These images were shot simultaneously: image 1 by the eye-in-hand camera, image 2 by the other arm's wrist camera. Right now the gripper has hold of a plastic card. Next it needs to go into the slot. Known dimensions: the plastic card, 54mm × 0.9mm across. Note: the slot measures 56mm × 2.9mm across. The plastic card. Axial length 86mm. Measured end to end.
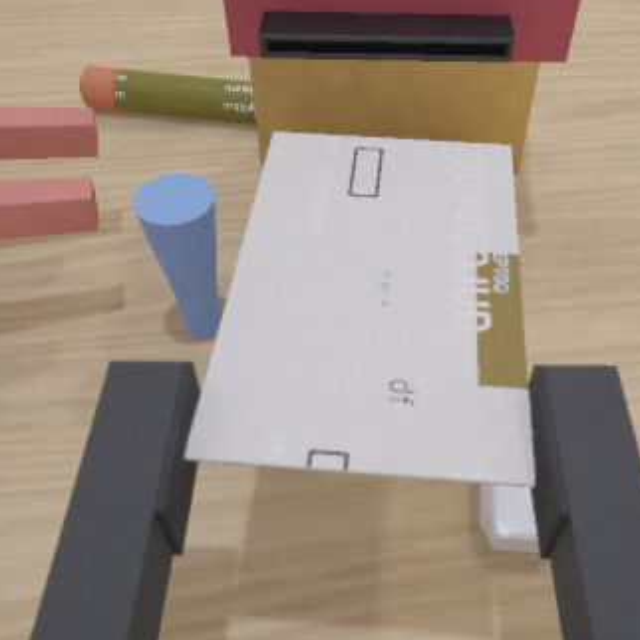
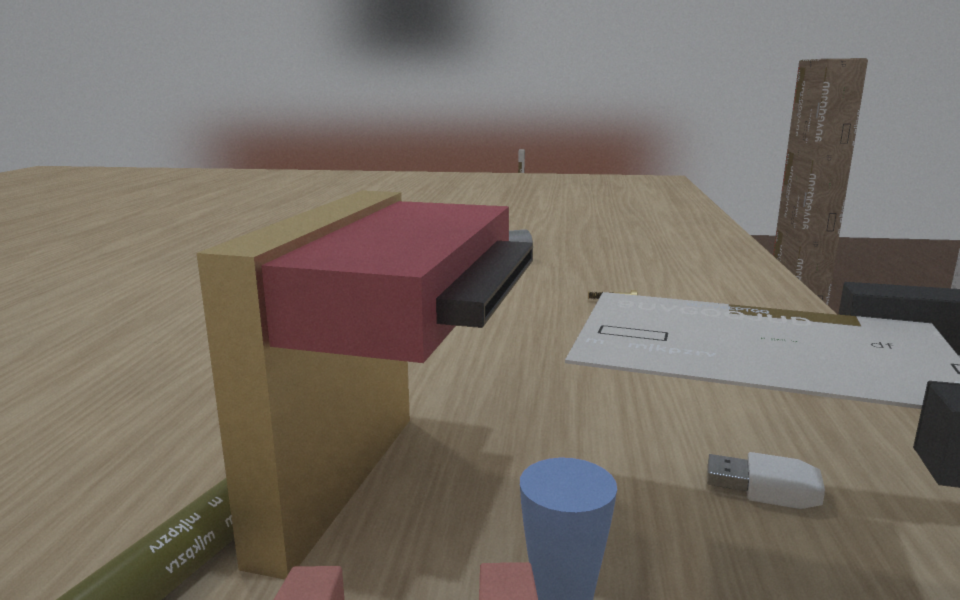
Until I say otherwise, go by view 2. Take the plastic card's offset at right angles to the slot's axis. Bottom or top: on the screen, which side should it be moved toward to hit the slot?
top

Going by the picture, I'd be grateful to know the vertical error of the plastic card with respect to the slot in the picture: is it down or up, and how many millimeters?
Down, 10 mm

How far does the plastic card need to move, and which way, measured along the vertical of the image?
10 mm toward the top

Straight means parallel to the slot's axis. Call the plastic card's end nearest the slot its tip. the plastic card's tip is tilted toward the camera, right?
no

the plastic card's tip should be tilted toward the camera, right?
yes

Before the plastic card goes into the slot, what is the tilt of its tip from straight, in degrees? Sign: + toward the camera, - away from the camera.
-3°

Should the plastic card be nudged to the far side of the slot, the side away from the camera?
No
